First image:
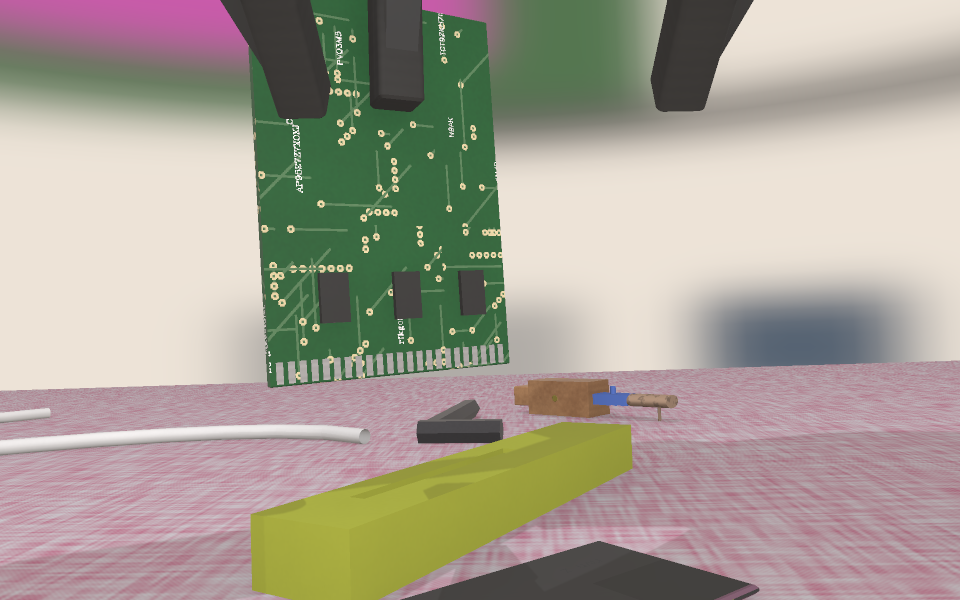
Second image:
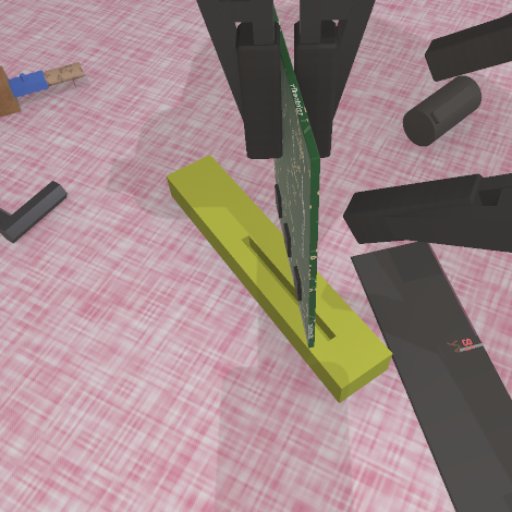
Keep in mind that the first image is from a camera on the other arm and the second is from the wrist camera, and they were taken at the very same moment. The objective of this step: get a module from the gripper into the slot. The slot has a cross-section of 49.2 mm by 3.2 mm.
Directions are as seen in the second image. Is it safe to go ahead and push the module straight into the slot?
No. Twist the module 25° counterclockwise, as seen from its rear end. Shift the module 2.8 mm left and 9.0 mm farther from the camera. Then slide it straight in.
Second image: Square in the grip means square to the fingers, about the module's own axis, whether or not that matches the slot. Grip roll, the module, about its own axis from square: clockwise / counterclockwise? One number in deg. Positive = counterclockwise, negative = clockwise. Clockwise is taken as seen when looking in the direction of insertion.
10
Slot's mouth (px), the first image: (444, 469)
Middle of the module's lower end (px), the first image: (399, 374)
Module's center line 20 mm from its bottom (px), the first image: (392, 264)
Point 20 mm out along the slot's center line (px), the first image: (440, 363)
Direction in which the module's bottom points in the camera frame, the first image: [0.07, 1.00, -0.04]
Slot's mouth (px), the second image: (285, 284)
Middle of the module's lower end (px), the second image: (294, 274)
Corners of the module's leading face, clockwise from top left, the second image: (277, 213), (282, 212), (314, 345), (308, 346)
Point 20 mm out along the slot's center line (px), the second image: (284, 247)
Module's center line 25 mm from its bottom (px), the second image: (292, 219)
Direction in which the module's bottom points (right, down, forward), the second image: [0.04, 0.52, 0.85]
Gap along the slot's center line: 18.5 mm
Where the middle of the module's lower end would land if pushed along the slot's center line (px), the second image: (294, 308)
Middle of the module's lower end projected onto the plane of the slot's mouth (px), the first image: (403, 477)
